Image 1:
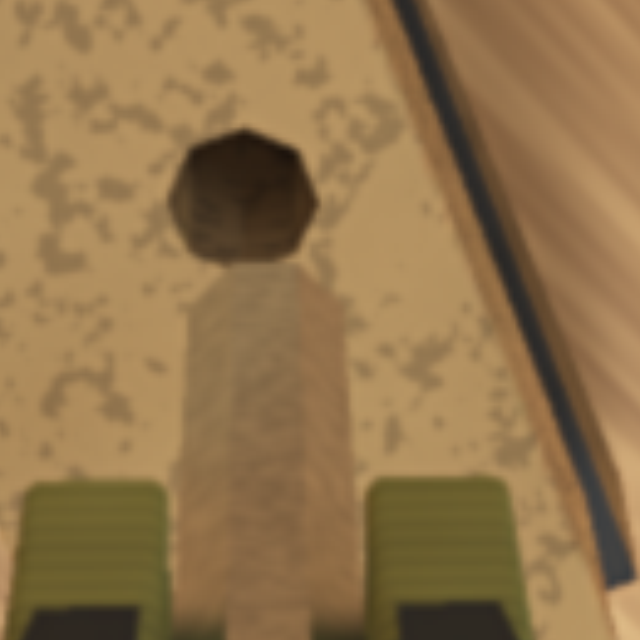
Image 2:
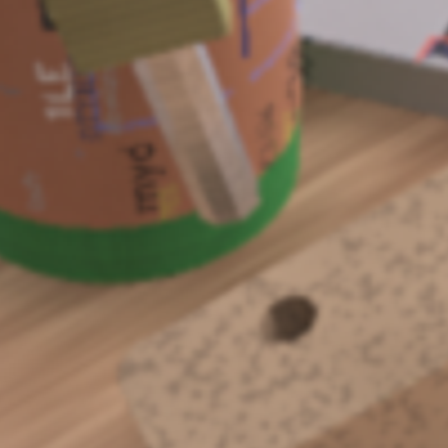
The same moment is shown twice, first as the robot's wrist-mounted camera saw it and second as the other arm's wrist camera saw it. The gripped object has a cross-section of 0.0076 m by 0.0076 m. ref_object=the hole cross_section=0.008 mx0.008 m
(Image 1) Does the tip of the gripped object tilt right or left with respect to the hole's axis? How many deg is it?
0°

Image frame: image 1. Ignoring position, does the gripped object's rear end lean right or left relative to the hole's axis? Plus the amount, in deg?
0°

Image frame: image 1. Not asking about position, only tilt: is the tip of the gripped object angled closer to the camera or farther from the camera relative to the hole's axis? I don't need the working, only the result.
closer

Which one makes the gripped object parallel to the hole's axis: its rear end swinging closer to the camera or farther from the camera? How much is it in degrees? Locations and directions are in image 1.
closer, 3°

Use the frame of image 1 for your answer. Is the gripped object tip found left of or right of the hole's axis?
right

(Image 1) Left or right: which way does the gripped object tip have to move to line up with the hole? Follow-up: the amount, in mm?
left, 1.3 mm

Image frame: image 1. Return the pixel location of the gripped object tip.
(266, 334)

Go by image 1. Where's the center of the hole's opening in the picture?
(243, 201)

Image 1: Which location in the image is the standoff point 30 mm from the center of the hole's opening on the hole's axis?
(237, 403)

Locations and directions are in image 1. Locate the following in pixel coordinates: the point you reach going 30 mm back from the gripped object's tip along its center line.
(268, 632)

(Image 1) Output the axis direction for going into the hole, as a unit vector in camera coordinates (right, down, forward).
[-0.03, -0.26, 0.97]

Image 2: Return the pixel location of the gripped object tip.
(229, 201)

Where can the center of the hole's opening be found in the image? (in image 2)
(288, 319)

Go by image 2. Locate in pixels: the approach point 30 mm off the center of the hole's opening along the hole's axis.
(211, 164)

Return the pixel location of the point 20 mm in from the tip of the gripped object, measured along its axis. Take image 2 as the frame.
(179, 81)

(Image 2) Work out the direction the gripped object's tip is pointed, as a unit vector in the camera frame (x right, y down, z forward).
[0.31, 0.50, 0.81]

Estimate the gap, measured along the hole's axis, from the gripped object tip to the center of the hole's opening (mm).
22.1 mm

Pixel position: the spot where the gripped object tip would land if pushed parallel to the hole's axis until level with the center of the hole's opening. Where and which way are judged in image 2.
(284, 312)

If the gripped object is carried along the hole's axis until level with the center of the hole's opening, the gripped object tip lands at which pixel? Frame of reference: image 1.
(266, 193)

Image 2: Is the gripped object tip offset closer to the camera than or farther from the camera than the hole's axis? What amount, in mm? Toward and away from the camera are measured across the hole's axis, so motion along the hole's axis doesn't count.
farther, 1.4 mm

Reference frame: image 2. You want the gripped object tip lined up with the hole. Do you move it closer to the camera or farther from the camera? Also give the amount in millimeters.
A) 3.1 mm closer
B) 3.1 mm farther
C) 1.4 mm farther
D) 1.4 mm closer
D
